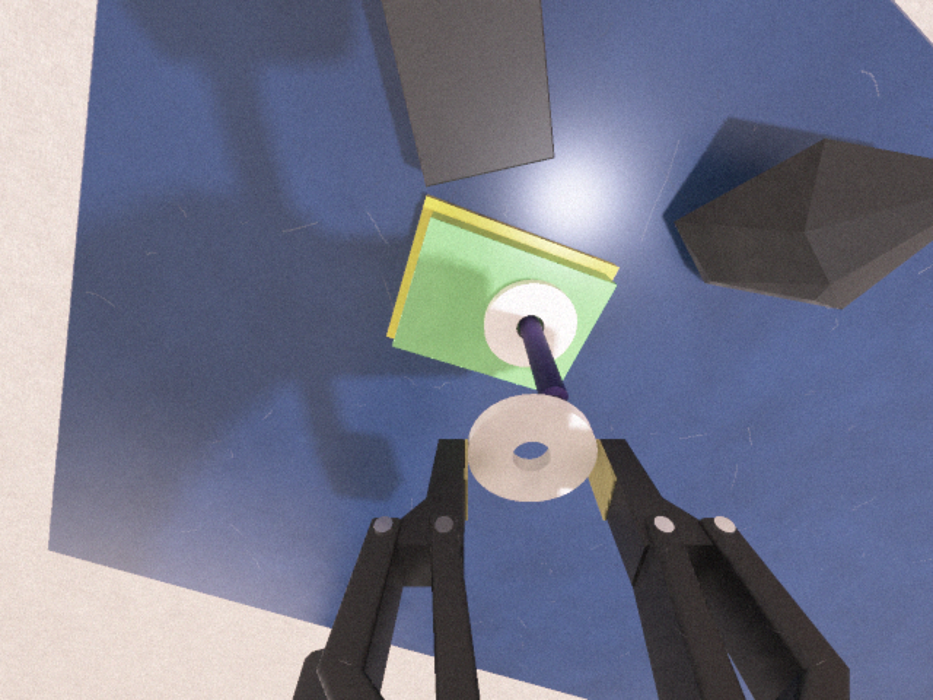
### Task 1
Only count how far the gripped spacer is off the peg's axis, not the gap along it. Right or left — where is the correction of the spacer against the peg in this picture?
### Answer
Right
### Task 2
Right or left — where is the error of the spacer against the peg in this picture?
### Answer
Left
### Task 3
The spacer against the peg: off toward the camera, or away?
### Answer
away
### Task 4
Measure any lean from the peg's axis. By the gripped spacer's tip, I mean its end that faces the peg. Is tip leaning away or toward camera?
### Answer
away
